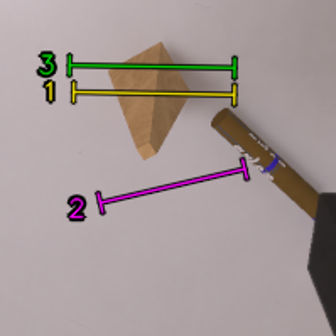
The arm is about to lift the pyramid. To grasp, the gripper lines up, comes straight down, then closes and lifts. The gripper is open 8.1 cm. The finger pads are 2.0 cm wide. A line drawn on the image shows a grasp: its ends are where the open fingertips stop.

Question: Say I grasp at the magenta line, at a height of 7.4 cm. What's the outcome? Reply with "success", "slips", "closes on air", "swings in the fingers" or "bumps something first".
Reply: closes on air
